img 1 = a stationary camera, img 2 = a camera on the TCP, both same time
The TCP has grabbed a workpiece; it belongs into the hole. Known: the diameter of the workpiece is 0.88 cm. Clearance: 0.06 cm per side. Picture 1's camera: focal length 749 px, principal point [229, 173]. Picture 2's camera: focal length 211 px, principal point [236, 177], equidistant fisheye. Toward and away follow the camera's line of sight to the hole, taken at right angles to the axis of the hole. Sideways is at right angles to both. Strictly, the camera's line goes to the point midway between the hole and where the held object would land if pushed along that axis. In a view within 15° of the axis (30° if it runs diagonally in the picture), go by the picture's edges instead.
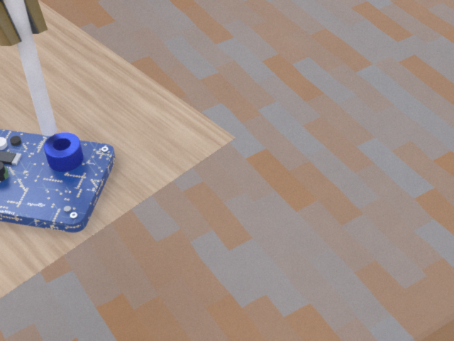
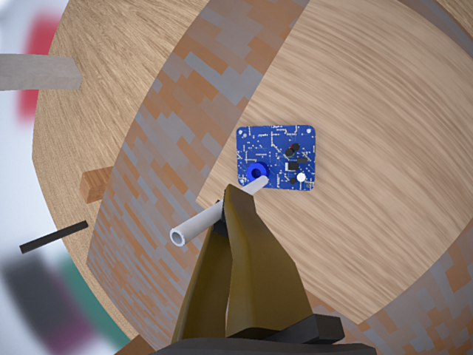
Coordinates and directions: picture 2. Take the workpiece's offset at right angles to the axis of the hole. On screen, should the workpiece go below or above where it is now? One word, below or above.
above
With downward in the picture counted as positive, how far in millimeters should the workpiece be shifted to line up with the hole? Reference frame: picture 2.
-9 mm
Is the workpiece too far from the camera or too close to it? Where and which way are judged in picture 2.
Too close to the camera, by 5 mm.
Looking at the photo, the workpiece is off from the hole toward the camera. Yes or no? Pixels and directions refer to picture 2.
Yes
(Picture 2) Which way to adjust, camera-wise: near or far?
Far.
